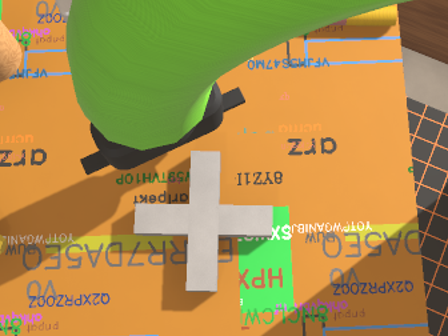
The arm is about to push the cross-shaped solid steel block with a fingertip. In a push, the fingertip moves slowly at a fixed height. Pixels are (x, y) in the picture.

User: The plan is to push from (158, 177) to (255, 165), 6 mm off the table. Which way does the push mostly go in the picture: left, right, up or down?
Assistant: right

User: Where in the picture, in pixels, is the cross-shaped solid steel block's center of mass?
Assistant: (203, 220)

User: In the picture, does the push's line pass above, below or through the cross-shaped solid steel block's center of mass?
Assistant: Above it

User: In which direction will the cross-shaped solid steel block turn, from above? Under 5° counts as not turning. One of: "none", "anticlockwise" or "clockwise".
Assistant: clockwise
